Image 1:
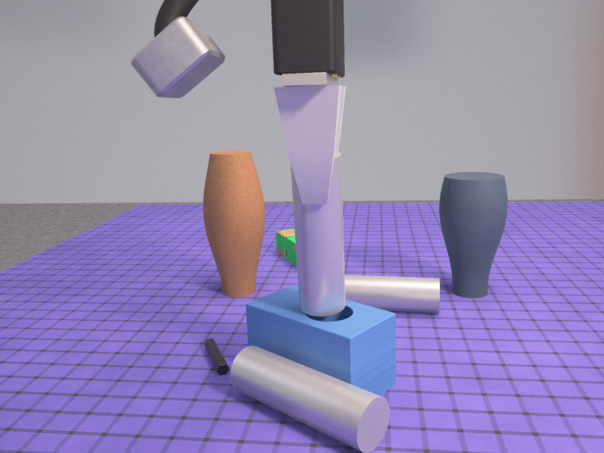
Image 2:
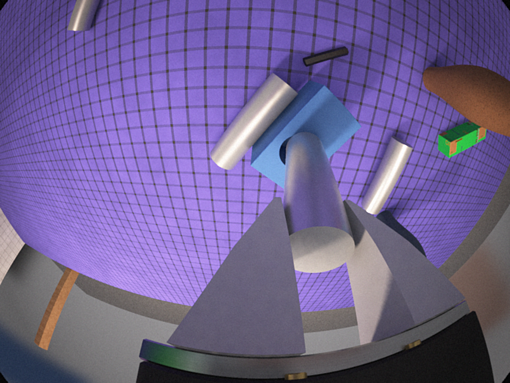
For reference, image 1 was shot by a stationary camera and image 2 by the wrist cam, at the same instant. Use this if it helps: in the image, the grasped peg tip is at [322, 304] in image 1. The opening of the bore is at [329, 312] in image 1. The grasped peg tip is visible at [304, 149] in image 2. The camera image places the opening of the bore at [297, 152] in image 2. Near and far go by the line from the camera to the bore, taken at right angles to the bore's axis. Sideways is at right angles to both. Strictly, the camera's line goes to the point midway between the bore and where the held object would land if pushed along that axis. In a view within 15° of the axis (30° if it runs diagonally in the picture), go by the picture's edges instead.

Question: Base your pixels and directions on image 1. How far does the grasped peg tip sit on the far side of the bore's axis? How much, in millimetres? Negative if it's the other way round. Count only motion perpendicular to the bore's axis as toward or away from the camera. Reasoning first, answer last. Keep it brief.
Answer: Image 1: tip at [322, 304], bore at [329, 312]
Image 2: tip at [304, 149], bore at [297, 152]
Let g be the gap along the axis, d the offset away from image 1's camera, and s the offset to the right in image 1
s ≈ -4.2 mm
In image 1 it looks 4.8 mm out along the axis: 0.93 g + 0.38 d = 4.8
In image 2 it looks 6.2 mm across the axis (right is positive): 0.92 d - 0.39 s = 6.2
Solving: g = 3.1 mm, d = 5.0 mm
Answer: 5.0

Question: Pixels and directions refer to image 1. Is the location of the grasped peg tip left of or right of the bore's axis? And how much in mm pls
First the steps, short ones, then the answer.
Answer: Tip at [322, 304], bore at [329, 312]
Gap along the axis ≈ 3.2 mm
Pushed straight in, it lands at [322, 309]
Its miss has a component of 6.5 px left
Scale that way ≈ 1.55 px/mm
Offset = 6.5 / 1.55 = 4.2 mm
Answer: 4.2 mm left

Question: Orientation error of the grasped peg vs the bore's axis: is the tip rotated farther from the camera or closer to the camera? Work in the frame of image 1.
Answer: Farther
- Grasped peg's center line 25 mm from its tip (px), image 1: [320, 269]
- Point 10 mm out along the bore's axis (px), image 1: [328, 297]
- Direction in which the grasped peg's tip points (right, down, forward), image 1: [0.05, 0.93, 0.36]
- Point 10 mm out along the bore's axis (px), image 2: [299, 158]
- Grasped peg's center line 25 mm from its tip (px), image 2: [307, 163]
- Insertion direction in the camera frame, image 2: [0.02, -0.59, 0.81]
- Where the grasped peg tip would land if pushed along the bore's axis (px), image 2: [303, 148]

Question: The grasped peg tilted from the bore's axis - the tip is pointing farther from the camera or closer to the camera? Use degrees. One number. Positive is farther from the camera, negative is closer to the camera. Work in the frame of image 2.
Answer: 4

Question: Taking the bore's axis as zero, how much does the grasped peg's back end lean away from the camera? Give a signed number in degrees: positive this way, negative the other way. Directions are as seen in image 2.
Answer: -4
